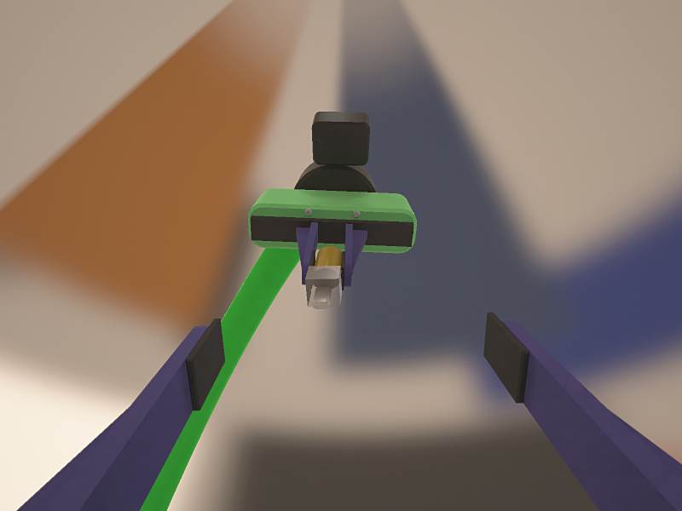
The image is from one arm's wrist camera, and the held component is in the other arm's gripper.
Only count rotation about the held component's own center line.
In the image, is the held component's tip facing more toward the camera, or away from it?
Toward

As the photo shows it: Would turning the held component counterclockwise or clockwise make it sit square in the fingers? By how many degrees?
4.9° clockwise

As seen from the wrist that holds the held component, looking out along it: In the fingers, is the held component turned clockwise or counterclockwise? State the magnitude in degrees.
4.9° clockwise
